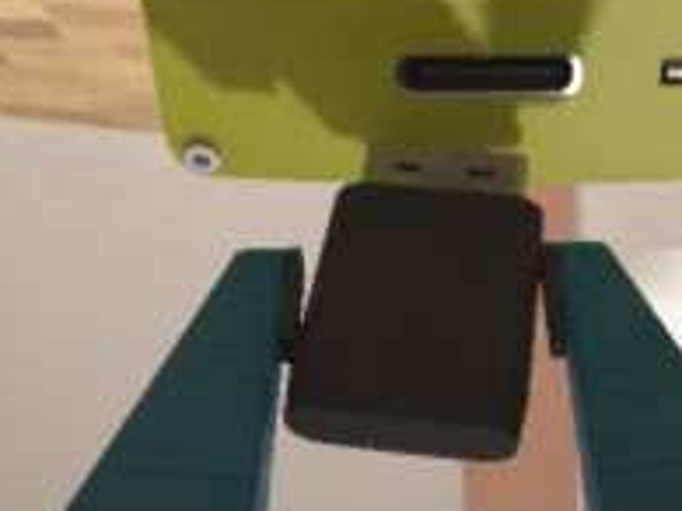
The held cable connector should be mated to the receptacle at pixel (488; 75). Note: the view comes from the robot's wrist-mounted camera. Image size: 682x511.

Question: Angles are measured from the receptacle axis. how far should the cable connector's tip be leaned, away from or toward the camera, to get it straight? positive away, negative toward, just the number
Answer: +4.9°

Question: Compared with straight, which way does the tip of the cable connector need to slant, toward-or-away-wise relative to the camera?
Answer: Away from the camera

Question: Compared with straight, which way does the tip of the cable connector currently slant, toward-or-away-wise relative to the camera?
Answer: Toward the camera

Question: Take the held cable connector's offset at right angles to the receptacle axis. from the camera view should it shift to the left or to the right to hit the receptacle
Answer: to the right

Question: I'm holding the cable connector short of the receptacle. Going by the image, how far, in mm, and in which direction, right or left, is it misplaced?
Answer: 5 mm, left

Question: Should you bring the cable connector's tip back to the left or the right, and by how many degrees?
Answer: The left, 5.8°

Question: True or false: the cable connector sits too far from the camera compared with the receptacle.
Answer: True
